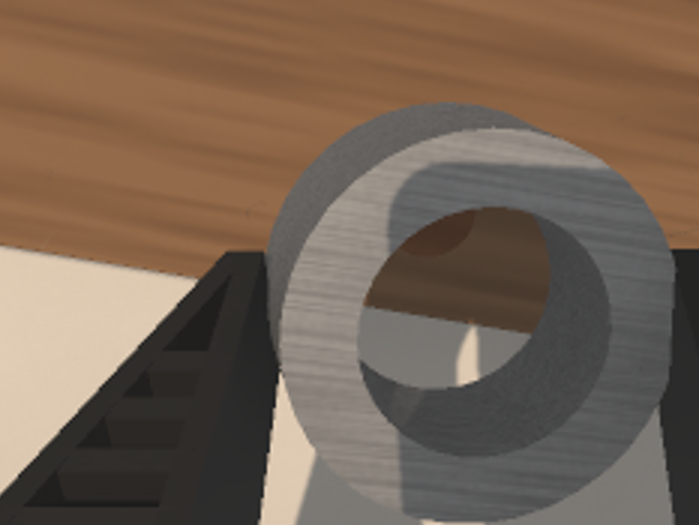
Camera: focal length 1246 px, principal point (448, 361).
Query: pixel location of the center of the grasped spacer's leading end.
(441, 282)

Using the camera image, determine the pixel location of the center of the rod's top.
(428, 212)

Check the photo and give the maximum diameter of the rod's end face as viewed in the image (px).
94 px

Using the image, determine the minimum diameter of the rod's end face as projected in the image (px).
89 px

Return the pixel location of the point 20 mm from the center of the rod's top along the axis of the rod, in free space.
(439, 276)

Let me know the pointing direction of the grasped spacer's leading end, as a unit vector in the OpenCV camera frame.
[-0.21, -0.31, 0.93]

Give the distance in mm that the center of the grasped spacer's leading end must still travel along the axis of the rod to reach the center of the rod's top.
23.8 mm

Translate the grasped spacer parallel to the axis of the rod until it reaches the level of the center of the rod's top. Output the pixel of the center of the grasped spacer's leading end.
(428, 205)

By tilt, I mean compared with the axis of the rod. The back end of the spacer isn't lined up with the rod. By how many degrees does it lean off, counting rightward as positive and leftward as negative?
+9°

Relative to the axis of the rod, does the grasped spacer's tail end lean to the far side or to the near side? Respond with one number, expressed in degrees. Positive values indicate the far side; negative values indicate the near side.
-6

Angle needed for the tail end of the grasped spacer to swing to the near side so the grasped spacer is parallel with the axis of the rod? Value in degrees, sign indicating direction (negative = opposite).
-6

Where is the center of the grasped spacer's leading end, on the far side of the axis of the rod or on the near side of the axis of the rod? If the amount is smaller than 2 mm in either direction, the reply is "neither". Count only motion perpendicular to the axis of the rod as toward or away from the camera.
neither
